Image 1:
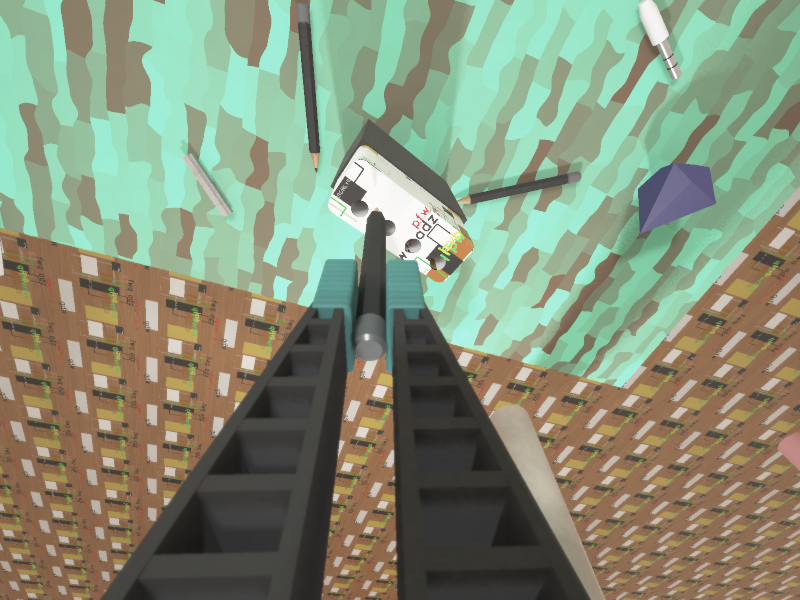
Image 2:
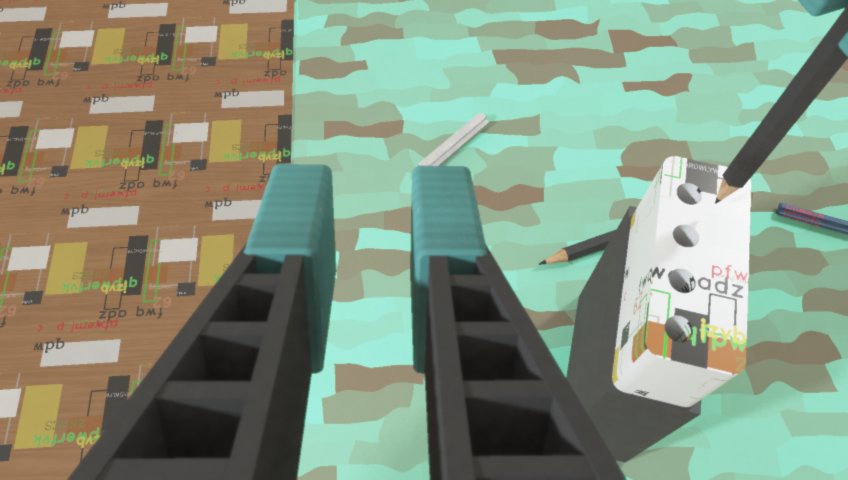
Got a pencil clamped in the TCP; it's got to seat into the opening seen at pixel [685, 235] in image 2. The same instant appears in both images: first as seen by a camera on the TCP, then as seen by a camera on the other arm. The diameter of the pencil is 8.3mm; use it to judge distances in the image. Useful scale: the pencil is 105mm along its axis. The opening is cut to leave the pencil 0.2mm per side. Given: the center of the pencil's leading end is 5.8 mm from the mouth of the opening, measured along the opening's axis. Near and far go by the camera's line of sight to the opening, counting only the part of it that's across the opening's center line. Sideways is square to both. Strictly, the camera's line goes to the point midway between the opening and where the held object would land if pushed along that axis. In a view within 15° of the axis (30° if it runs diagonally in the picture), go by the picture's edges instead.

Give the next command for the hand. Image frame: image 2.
Move the pencil 1.1 mm left and 13.1 mm toward the camera. Then guide it straight in.
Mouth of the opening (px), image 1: (387, 228)
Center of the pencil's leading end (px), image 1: (376, 208)
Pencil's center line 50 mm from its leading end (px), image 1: (374, 252)
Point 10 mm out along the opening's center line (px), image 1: (387, 235)
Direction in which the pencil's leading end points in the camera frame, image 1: [-0.04, -0.53, 0.85]
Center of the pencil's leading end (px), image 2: (715, 202)
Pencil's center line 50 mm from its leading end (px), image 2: (791, 104)
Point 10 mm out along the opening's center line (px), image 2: (697, 220)
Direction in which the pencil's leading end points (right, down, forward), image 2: [-0.02, 0.47, 0.88]
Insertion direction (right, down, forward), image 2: [-0.02, 0.47, 0.88]
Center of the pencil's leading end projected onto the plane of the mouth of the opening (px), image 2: (708, 211)
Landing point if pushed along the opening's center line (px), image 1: (377, 204)
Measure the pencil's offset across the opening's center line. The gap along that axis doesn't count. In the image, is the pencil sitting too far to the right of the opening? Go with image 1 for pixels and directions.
No
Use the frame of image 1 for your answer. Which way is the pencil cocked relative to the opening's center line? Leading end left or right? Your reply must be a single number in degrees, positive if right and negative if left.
0
